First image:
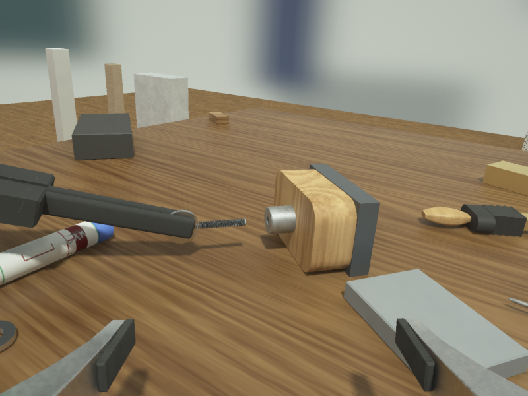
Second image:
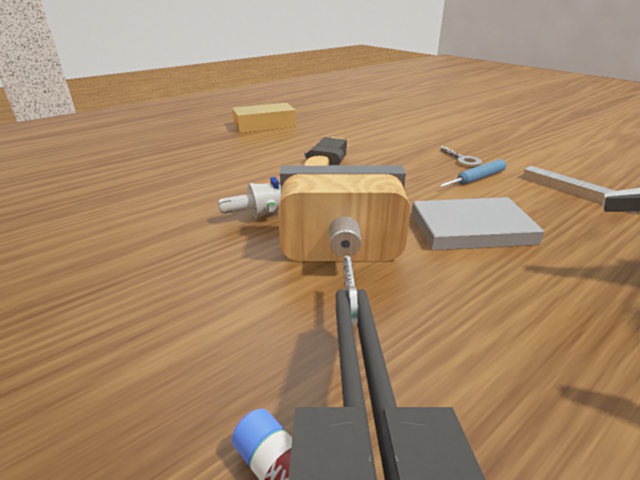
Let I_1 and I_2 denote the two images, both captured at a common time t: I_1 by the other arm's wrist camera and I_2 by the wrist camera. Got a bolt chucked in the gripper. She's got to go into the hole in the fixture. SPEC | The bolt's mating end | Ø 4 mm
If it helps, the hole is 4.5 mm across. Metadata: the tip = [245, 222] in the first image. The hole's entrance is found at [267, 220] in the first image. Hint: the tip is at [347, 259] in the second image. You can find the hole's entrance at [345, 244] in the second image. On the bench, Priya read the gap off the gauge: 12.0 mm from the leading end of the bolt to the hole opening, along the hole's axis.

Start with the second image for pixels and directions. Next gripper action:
It's lined up and straight, so guide it straight in.
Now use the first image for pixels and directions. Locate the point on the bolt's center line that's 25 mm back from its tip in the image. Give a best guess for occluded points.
[195, 225]
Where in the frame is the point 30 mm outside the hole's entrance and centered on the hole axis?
[209, 224]
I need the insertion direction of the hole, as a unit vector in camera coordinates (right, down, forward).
[0.96, -0.05, 0.27]
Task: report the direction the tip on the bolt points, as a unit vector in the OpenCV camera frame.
[0.96, -0.05, 0.27]
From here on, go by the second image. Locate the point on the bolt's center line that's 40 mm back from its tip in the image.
[353, 327]
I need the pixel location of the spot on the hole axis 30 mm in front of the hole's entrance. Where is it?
[349, 286]
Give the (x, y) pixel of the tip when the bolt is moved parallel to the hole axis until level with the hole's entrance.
[345, 244]
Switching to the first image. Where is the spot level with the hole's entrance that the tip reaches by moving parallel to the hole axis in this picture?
[267, 220]
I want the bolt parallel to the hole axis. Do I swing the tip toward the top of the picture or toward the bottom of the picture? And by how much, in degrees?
0 degrees
